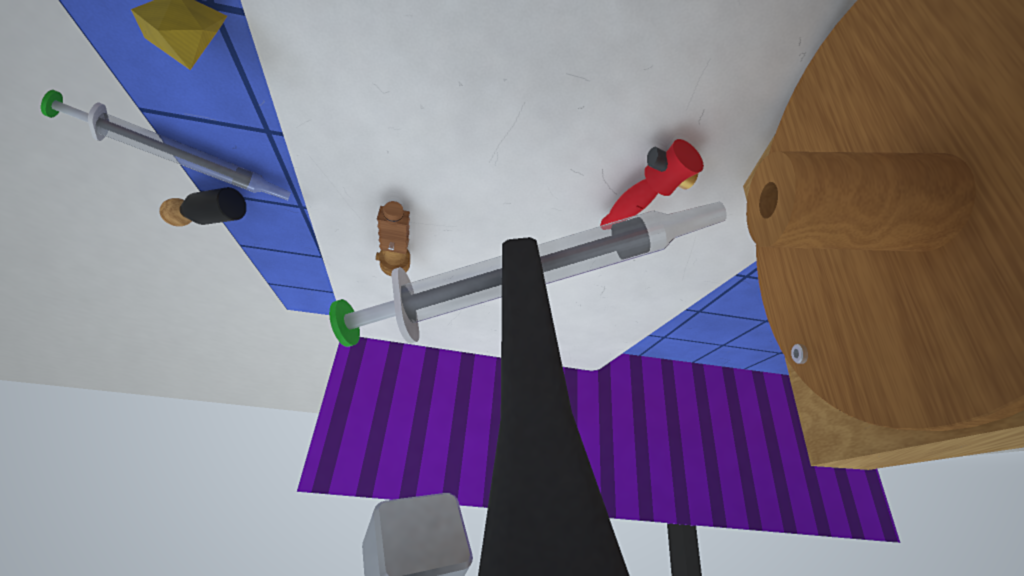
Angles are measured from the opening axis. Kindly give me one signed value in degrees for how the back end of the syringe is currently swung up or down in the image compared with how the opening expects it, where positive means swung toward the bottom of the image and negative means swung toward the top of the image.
+18°
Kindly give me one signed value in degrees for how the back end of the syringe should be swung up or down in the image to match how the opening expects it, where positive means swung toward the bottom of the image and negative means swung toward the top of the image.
-18°
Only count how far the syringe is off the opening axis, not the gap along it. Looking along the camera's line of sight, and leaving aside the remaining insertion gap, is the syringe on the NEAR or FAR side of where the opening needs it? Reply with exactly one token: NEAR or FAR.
NEAR
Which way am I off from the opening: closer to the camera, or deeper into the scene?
Closer to the camera.
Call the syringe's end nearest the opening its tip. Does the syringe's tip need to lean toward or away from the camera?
It needs to lean toward the camera.
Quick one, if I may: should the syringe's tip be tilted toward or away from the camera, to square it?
Toward
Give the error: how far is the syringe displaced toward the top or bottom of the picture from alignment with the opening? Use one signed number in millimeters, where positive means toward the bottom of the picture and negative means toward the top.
+2.7 mm
